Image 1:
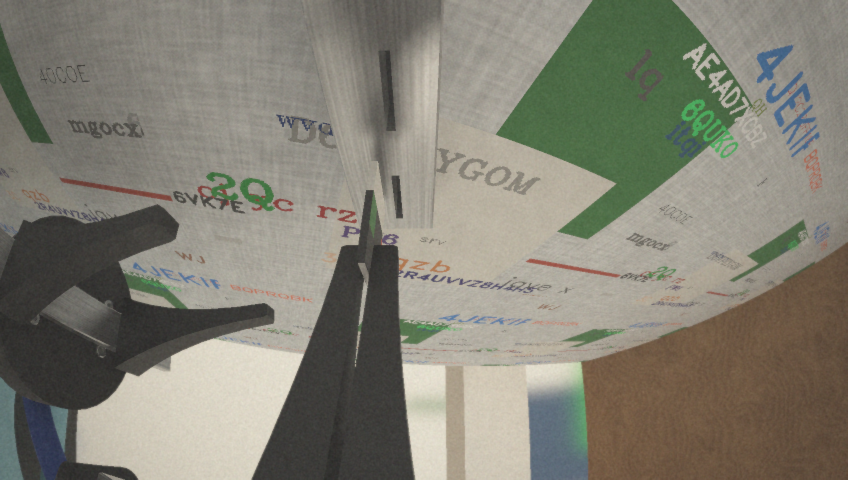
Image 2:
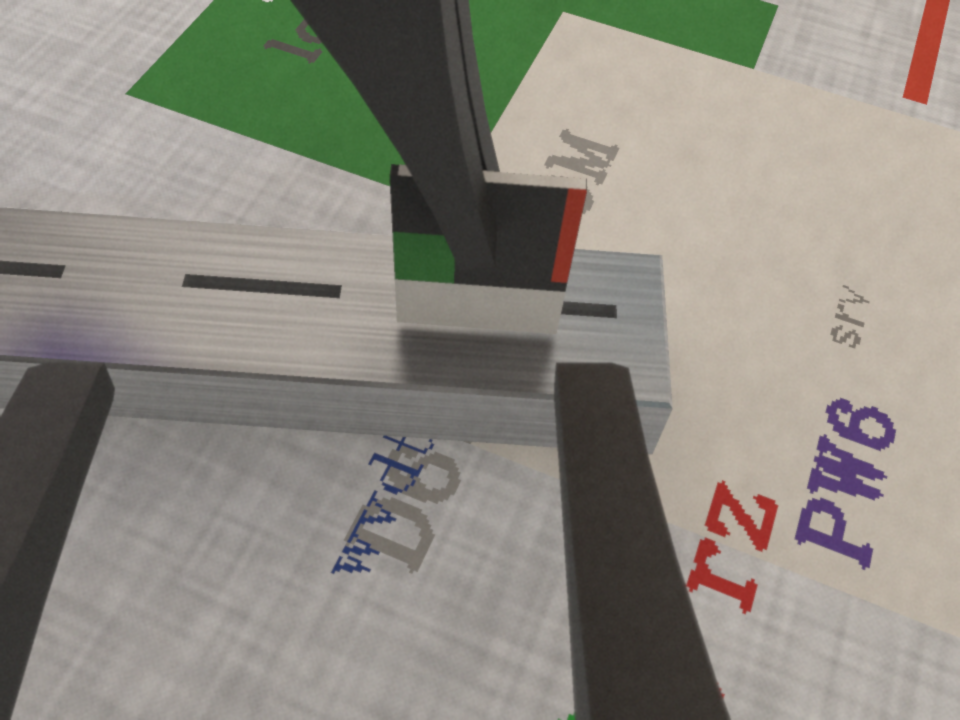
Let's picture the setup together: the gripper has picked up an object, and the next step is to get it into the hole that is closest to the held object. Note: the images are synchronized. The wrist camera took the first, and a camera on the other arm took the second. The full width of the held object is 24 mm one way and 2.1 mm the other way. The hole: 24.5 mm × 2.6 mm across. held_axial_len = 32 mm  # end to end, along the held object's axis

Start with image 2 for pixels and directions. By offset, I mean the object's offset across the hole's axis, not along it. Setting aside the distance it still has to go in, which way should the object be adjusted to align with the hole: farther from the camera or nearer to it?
Farther
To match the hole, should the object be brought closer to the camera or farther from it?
Farther
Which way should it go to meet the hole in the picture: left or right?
Right
